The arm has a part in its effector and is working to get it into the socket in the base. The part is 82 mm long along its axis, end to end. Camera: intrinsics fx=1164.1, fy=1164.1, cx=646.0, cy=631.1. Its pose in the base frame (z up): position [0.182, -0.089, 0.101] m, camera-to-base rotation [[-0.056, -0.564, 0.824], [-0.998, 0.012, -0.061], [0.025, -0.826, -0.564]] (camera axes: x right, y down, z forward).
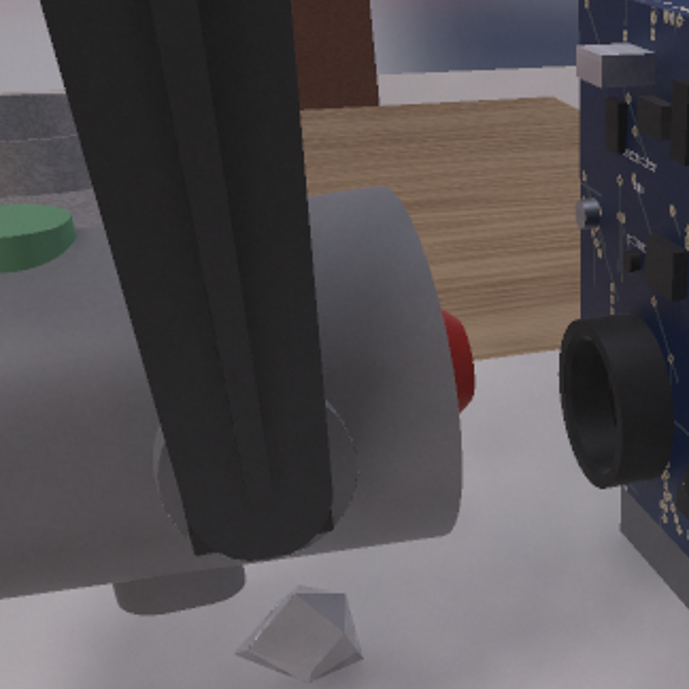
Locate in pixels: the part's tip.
[461, 360]
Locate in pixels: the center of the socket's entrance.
[588, 405]
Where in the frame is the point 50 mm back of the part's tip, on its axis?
[115, 409]
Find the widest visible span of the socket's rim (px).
132 px
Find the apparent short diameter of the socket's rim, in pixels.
45 px
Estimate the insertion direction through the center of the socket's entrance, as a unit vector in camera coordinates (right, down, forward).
[0.91, -0.22, 0.36]
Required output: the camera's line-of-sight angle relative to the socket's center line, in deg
70°
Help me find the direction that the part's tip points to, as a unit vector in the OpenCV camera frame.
[0.90, -0.22, 0.37]
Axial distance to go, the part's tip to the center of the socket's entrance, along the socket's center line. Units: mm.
24.3 mm
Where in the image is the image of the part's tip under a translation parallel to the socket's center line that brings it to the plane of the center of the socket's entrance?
[606, 340]
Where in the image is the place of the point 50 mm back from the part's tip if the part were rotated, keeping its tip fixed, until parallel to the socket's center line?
[115, 407]
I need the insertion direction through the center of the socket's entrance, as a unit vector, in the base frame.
[0.36, -0.93, 0.00]
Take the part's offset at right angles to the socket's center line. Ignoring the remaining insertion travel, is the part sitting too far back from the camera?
No.
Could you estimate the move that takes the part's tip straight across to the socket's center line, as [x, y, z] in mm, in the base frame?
[7.0, 2.7, -14.4]
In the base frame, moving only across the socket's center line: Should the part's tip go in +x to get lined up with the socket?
yes
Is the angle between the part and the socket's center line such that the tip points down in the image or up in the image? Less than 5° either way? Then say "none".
none
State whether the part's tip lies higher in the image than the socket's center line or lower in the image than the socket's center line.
higher
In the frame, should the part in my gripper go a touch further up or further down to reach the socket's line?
down
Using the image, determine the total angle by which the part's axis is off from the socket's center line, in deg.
1°
